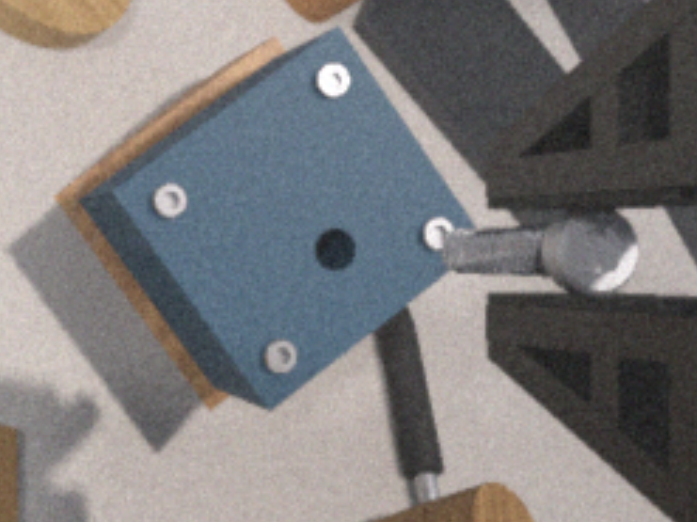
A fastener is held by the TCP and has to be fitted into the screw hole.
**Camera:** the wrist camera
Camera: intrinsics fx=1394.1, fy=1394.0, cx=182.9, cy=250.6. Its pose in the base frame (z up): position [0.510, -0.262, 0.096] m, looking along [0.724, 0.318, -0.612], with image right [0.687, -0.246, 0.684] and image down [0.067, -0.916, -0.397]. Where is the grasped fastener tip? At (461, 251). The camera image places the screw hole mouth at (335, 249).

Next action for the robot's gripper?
It's lined up and straight, so guide it straight in.
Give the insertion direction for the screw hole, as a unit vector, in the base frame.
[0.56, 0.36, -0.74]
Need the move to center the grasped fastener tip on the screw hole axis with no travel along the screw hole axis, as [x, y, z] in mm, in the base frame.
[0.0, 0.2, 0.1]
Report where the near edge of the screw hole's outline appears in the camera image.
(314, 250)
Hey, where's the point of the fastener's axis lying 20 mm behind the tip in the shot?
(547, 251)
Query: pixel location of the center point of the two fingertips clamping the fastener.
(540, 251)
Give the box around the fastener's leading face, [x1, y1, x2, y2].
[440, 228, 481, 273]
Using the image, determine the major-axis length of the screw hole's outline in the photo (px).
43
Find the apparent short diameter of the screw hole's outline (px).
41
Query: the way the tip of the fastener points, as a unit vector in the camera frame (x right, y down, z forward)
[-0.21, 0.00, 0.98]
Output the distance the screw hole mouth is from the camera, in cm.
19.3 cm
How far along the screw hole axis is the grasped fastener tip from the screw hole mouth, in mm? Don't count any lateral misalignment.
43 mm
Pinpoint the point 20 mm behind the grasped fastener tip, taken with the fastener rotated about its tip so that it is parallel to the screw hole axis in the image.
(547, 250)
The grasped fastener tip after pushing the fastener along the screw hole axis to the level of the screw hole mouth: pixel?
(335, 251)
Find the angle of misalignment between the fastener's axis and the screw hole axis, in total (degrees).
0
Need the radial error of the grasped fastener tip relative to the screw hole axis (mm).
0
